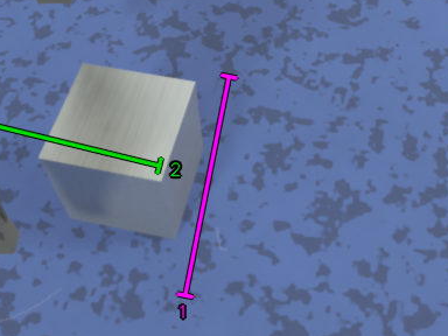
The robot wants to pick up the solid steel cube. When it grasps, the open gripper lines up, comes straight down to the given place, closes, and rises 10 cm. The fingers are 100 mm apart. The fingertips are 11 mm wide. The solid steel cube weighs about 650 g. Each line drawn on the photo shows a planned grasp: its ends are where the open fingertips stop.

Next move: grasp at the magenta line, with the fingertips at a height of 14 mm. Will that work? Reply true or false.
false
